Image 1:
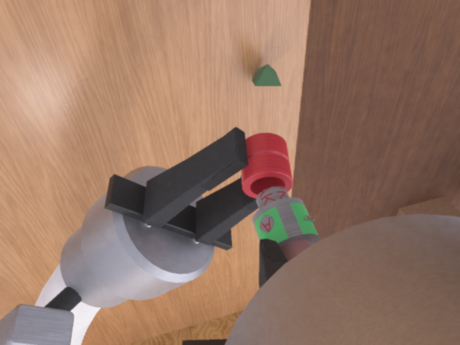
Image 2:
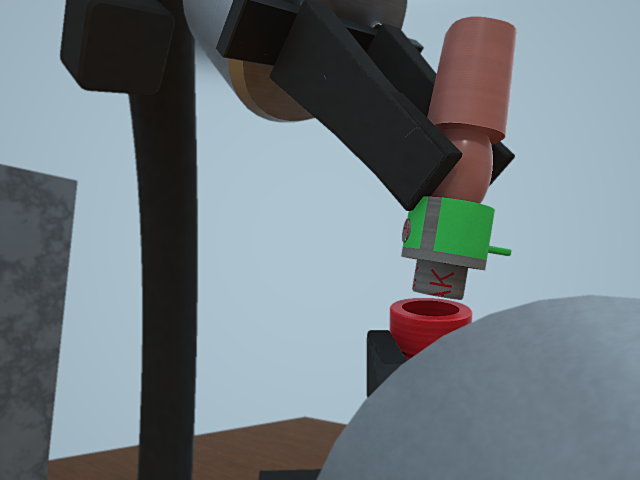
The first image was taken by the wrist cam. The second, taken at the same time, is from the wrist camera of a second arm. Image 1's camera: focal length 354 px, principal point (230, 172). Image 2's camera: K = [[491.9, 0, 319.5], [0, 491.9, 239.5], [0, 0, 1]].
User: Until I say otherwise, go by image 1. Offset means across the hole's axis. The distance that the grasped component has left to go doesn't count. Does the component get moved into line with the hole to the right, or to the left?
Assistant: left
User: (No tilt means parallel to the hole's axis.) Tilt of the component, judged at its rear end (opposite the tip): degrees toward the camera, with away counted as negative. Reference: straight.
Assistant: -3°
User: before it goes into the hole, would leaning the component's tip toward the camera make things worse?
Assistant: yes
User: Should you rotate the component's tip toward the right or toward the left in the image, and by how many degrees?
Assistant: Toward the right, 13°
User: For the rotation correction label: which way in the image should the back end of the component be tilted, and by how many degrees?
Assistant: Left, 13°
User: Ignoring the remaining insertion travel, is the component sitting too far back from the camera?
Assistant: Yes.
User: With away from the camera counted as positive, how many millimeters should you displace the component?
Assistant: -1 mm
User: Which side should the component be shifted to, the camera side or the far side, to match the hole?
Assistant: The camera side, 1 mm.
